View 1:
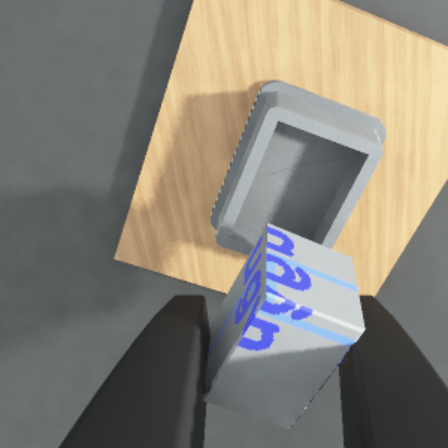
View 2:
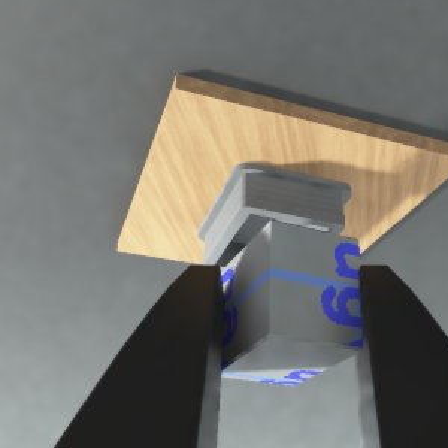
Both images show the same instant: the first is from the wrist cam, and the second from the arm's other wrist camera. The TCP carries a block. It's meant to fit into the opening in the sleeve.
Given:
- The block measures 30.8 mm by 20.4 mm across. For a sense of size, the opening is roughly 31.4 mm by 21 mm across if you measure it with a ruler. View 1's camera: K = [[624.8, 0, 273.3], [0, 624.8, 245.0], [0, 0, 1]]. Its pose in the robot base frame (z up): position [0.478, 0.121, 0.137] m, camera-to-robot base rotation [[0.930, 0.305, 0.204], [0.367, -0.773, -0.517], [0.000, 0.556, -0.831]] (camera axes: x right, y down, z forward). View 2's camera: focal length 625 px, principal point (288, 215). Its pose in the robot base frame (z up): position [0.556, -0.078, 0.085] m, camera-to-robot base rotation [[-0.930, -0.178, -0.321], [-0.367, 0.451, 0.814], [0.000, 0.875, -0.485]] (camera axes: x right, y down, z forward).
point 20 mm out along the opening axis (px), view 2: (268, 322)
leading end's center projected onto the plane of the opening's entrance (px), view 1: (278, 262)
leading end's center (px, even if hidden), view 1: (278, 290)
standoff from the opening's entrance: 10.8 mm
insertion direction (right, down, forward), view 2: [0.00, -0.87, 0.48]

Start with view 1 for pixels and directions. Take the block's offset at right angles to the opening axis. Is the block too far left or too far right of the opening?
left

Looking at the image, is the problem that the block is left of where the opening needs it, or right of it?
It's left of it.
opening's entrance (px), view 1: (295, 198)

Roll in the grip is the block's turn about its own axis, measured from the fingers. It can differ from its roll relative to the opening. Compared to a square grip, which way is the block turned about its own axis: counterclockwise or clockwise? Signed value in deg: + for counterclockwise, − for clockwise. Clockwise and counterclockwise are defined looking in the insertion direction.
-25.9
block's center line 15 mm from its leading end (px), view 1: (279, 335)

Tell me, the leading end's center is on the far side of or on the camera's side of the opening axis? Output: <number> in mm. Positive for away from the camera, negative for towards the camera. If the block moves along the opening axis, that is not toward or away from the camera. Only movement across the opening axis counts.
17.6

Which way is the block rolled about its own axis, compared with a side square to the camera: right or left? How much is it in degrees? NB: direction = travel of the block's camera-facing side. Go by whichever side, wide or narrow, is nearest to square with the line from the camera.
26.6° right
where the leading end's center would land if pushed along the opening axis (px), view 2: (284, 215)

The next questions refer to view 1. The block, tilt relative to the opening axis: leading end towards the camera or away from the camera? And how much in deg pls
0.0°
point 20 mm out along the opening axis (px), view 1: (298, 248)

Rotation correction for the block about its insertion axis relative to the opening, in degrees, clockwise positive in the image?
-4.3
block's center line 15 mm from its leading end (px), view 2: (283, 321)
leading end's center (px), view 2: (283, 257)
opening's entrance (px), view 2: (269, 248)
